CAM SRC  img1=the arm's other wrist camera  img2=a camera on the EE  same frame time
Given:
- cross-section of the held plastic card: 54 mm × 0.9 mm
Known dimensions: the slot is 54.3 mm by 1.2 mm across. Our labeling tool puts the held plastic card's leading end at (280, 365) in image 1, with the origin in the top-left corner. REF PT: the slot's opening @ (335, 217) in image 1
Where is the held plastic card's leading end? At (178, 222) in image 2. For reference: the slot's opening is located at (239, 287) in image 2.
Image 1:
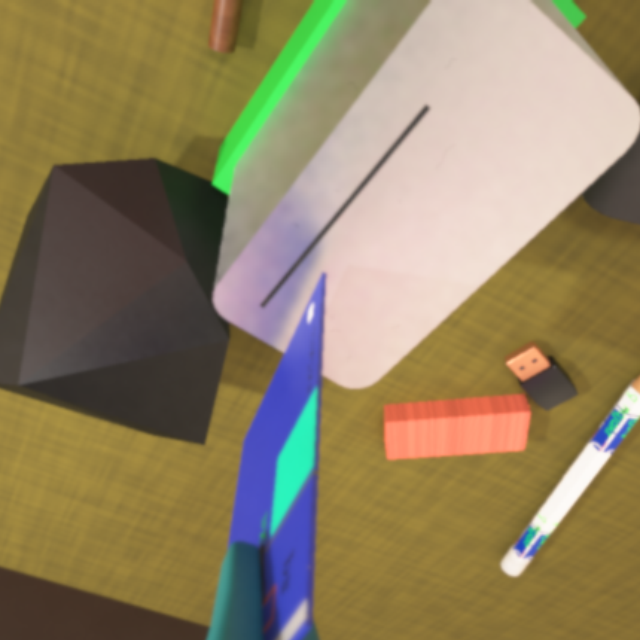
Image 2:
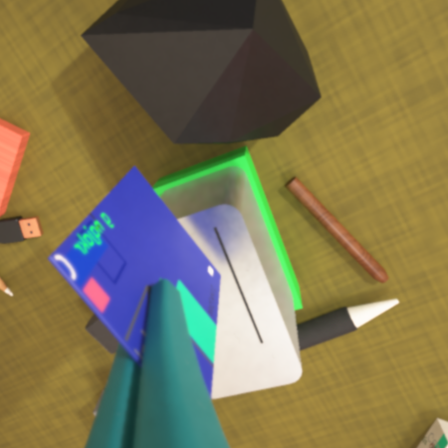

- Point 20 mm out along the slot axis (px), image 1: (338, 270)
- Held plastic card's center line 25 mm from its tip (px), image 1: (272, 437)
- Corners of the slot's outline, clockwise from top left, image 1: (421, 109), (426, 113), (266, 304), (262, 302)
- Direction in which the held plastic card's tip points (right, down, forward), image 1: [0.09, -0.70, 0.71]
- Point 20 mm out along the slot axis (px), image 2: (236, 313)
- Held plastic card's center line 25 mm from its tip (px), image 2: (169, 246)
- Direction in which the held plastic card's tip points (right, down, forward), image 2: [0.17, -0.32, 0.93]
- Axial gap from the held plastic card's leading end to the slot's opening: 5 mm
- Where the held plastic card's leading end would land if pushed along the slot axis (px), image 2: (180, 217)
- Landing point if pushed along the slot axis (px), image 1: (281, 352)
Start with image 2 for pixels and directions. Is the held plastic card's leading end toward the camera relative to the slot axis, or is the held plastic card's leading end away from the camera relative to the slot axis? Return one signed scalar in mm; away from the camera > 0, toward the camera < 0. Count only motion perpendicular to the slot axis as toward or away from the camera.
-23
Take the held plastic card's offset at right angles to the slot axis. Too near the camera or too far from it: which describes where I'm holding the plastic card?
Too near the camera.
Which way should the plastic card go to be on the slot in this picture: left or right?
right
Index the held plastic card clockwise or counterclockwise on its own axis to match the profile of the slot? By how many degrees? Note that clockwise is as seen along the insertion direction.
15 degrees clockwise
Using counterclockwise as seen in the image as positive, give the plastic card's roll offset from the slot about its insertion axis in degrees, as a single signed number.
15
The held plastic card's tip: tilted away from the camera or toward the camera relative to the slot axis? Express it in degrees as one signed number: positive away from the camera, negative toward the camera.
2
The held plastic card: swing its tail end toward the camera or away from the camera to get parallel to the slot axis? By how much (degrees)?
2 degrees away
